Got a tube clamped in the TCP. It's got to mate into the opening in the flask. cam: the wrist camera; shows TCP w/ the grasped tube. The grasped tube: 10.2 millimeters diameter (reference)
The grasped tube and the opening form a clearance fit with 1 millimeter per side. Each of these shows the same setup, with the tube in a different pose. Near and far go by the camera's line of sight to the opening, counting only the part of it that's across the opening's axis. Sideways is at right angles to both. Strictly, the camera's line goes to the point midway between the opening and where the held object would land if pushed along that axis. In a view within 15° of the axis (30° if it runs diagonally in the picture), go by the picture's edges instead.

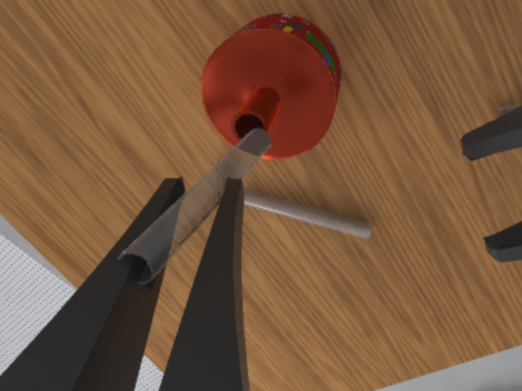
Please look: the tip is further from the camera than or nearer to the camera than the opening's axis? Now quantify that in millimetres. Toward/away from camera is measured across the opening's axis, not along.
Further, 1.4 mm
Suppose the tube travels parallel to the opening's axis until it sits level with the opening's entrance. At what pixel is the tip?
(260, 138)

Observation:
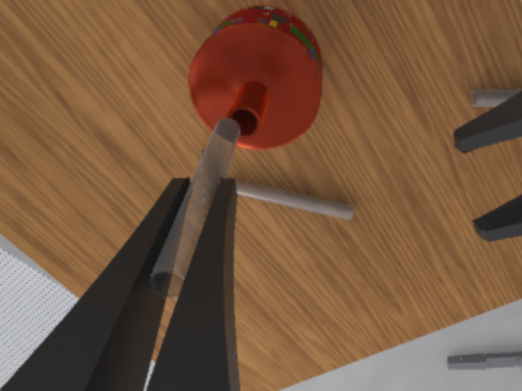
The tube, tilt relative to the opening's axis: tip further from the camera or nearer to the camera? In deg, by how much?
Nearer, 2°
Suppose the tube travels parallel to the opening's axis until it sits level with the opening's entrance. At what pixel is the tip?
(231, 120)

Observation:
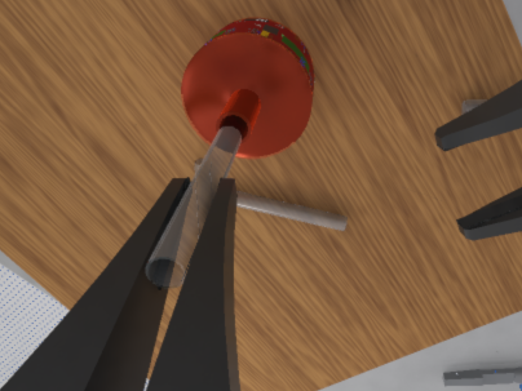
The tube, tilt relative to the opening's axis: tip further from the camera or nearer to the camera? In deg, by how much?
0°
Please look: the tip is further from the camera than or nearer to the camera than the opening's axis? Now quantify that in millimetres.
0.0 mm
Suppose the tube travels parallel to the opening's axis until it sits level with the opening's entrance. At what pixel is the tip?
(233, 128)

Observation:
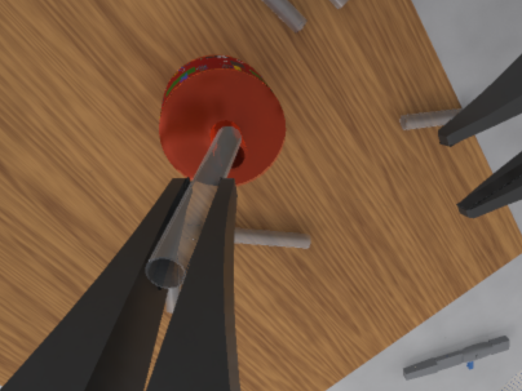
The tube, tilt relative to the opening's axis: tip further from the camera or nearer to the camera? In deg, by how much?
Nearer, 2°
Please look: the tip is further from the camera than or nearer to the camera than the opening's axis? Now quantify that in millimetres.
Nearer, 14.5 mm
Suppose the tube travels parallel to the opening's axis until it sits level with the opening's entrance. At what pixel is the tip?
(225, 125)

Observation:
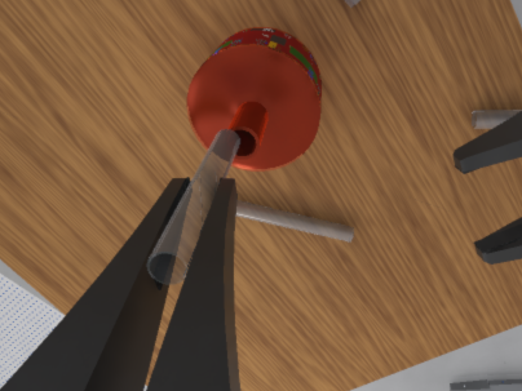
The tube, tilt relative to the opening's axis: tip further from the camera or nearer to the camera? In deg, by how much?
Further, 2°
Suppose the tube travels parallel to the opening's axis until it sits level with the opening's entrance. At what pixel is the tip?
(228, 138)

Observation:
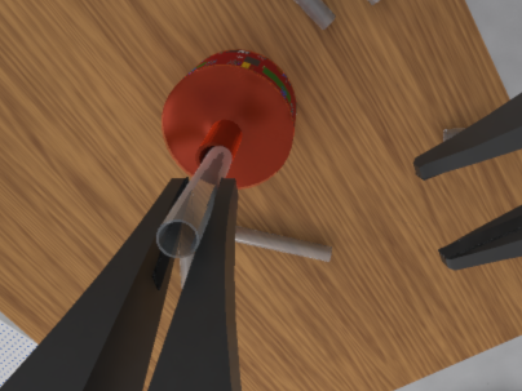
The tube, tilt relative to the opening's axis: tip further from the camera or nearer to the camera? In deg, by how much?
Further, 10°
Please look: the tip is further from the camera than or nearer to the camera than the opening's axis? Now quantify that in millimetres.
Nearer, 3.4 mm
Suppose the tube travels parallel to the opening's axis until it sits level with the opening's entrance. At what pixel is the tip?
(221, 154)

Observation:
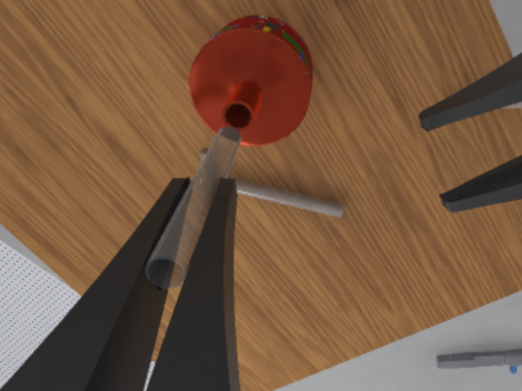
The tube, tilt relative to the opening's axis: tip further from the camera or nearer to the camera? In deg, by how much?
0°
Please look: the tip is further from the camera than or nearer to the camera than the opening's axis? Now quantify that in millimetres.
Nearer, 2.1 mm
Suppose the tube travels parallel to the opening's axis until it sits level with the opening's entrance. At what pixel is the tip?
(240, 112)

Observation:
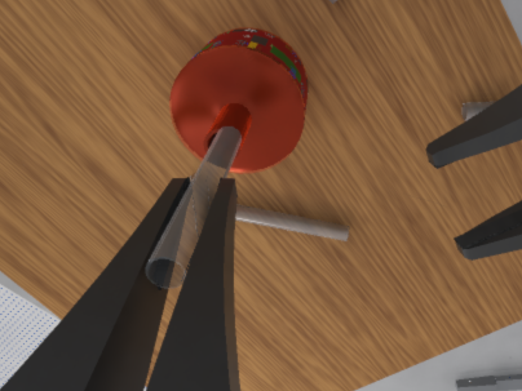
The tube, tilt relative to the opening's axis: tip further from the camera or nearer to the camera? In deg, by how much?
0°
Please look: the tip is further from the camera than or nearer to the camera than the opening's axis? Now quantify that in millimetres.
Nearer, 4.9 mm
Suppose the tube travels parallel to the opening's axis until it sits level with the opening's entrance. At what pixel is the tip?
(229, 137)
